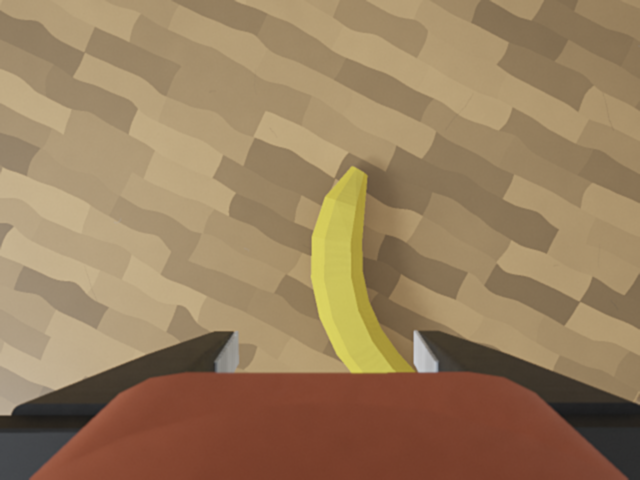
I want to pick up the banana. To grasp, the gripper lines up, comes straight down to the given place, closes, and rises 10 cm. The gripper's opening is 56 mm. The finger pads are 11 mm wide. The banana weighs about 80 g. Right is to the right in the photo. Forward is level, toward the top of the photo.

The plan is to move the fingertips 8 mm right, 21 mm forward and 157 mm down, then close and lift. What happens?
It's held firmly, and lifts cleanly.

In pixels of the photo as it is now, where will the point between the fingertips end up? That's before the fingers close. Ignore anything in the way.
(337, 240)

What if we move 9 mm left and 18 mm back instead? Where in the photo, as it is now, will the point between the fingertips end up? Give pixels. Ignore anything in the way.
(297, 401)
